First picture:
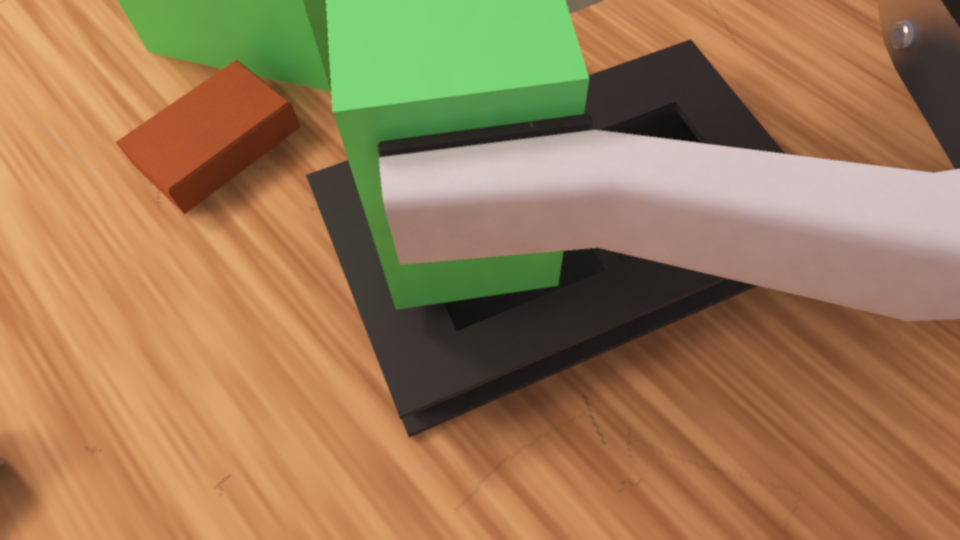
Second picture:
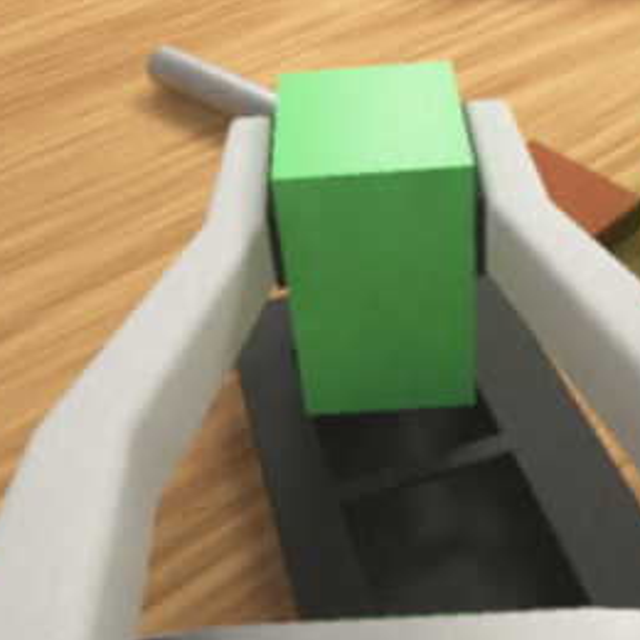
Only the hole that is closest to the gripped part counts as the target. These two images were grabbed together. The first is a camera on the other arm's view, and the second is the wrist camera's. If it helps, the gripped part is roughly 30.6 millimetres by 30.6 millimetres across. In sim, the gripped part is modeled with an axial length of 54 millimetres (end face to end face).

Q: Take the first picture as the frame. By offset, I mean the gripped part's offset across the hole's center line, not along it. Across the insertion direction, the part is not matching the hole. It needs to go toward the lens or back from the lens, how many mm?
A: Back from the lens, 1.1 mm.
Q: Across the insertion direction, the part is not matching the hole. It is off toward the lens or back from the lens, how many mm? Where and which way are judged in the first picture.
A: Toward the lens, 1.1 mm.
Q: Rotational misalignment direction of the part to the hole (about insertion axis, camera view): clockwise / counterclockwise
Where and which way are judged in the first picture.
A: clockwise
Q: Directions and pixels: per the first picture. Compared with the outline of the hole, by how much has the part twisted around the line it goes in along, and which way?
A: Clockwise, 15.0°.
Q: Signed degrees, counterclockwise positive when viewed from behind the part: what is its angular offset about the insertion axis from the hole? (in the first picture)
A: -15.0
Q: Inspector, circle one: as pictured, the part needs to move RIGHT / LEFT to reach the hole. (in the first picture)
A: Right
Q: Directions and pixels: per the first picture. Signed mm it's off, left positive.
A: 6.4 mm
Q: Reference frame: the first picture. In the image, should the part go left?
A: No
